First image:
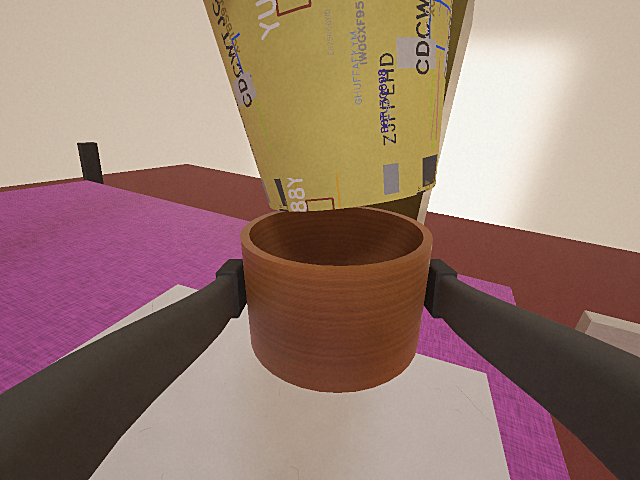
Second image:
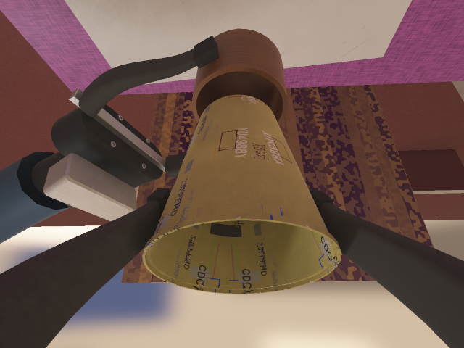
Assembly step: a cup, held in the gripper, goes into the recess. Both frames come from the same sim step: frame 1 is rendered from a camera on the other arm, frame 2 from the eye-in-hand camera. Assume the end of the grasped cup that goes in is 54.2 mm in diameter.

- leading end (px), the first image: (349, 193)
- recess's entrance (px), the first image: (335, 228)
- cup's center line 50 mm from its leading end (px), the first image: (330, 22)
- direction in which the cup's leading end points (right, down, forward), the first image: [0.14, 0.95, 0.28]
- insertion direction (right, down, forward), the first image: [0.00, 0.93, 0.38]
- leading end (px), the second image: (237, 130)
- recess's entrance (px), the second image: (239, 110)
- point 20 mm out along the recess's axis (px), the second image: (238, 131)
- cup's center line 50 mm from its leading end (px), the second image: (238, 186)
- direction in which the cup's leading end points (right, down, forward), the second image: [0.00, -0.75, 0.66]
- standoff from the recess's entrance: 14 mm
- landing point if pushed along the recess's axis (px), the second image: (237, 116)
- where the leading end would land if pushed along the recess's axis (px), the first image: (348, 231)
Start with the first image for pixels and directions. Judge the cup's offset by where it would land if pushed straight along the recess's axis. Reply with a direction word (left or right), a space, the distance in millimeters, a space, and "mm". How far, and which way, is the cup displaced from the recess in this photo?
right 5 mm
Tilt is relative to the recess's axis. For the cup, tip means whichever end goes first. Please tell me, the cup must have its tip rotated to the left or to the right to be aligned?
To the left.
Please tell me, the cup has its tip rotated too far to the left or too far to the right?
Too far to the right.
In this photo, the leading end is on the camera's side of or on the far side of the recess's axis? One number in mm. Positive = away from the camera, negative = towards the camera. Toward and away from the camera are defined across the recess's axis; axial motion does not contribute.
-3
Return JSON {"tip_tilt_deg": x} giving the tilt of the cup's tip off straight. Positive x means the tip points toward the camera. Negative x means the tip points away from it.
{"tip_tilt_deg": 5}
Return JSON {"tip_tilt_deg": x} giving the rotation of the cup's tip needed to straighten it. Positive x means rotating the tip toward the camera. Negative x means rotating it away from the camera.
{"tip_tilt_deg": -5}
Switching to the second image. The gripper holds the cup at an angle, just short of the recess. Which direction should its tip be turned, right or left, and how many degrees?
Right, 2 degrees
